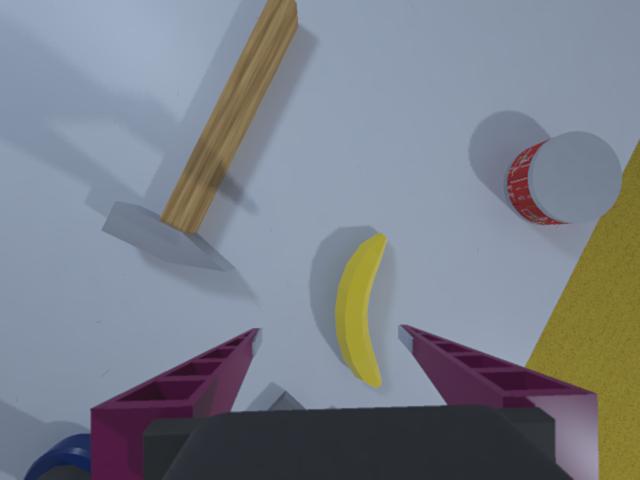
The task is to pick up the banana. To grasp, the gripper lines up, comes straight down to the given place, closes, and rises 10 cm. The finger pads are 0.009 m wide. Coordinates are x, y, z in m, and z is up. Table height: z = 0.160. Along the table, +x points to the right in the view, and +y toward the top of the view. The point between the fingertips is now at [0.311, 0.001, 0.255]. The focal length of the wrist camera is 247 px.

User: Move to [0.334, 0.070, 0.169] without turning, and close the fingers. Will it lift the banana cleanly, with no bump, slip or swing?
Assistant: No.

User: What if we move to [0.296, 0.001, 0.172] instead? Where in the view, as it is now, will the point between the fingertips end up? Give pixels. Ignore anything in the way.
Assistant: [310, 301]

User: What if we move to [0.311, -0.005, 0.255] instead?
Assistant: [330, 343]

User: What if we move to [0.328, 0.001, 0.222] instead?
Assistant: [349, 316]

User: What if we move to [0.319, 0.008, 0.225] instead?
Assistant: [338, 310]

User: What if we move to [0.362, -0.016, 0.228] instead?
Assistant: [393, 341]

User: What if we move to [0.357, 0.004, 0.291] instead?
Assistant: [423, 353]

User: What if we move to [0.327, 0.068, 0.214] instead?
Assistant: [347, 233]

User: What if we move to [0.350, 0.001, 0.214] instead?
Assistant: [374, 313]
